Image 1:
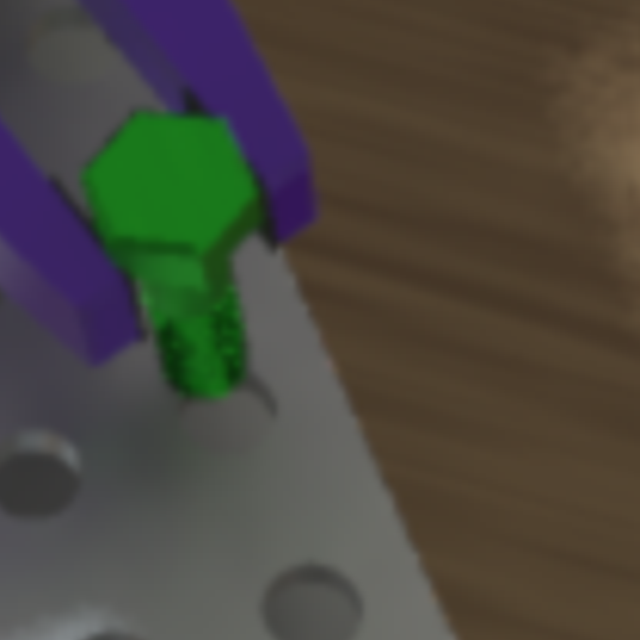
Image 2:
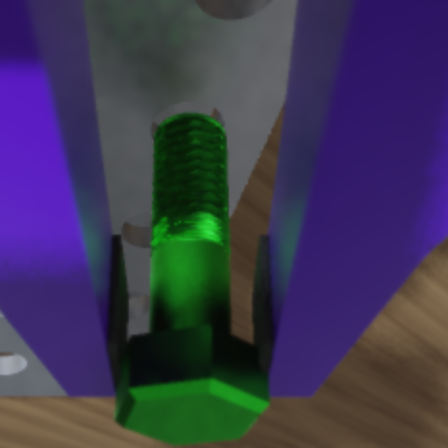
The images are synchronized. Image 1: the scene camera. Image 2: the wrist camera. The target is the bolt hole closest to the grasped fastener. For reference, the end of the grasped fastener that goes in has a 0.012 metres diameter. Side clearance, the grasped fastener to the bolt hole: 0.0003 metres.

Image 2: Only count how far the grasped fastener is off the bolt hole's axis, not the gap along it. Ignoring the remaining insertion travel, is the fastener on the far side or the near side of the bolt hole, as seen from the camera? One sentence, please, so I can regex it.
It is on the near side.
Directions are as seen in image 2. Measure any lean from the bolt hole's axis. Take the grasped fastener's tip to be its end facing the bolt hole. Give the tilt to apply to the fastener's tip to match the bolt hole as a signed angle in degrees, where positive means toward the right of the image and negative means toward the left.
-7°
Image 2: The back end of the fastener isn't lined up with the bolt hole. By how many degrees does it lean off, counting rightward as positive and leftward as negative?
-7°
